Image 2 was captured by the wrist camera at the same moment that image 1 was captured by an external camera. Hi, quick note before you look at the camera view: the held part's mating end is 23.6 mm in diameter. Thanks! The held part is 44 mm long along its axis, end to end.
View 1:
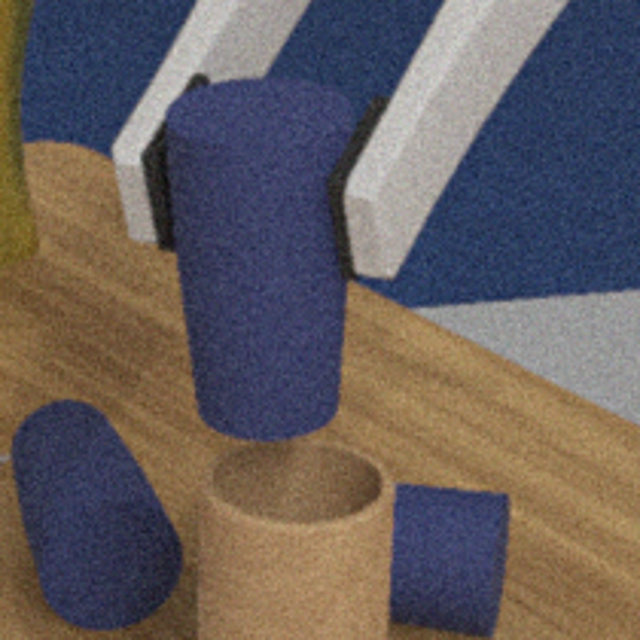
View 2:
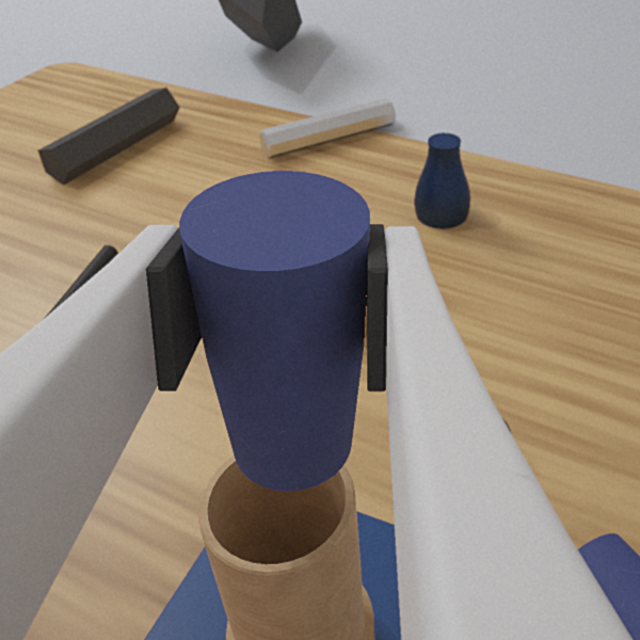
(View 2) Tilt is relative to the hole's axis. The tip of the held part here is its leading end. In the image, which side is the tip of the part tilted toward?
Left

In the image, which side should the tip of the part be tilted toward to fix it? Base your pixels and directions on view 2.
Right

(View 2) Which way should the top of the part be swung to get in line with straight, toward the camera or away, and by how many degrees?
Toward the camera, 2°

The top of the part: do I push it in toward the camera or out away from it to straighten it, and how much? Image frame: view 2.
In toward the camera, 2 degrees

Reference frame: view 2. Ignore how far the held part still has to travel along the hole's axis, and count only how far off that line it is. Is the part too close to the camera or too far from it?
Too far

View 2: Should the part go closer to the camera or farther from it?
Closer
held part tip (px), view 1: (268, 406)
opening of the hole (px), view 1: (297, 480)
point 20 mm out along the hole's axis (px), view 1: (302, 352)
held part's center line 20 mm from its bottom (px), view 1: (263, 276)
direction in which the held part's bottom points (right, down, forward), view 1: [0.03, 0.93, 0.37]
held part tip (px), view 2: (293, 442)
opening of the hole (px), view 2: (277, 500)
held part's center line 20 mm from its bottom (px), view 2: (286, 353)
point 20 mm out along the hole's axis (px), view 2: (263, 425)
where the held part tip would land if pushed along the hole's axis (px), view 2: (299, 485)
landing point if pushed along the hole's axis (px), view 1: (265, 484)

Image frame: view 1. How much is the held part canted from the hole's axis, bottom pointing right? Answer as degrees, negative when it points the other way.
3

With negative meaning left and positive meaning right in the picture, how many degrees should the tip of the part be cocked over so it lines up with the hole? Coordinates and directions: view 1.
-3°

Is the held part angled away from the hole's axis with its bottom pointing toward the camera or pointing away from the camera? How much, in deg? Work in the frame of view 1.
2° away

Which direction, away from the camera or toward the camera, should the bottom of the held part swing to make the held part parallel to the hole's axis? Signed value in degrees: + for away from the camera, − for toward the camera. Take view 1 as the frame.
-2
